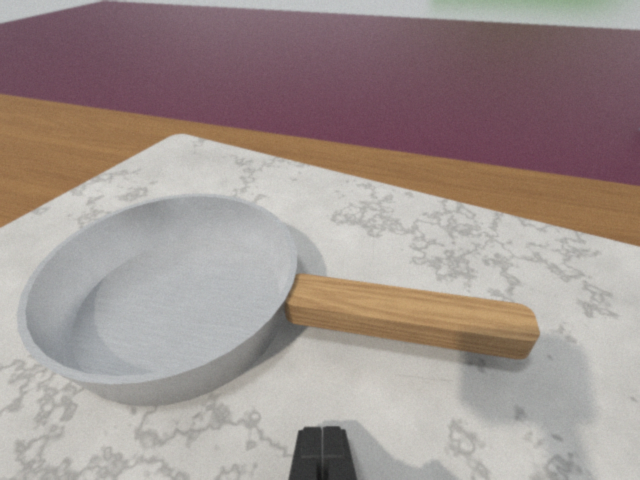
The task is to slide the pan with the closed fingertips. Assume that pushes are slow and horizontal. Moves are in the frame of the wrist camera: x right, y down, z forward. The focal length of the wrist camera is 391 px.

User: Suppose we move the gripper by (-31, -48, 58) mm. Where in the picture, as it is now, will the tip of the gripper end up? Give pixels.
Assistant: (264, 306)

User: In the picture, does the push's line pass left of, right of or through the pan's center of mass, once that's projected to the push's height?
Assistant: Right of it

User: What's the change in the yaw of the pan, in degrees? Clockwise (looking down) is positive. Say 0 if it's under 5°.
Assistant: -17
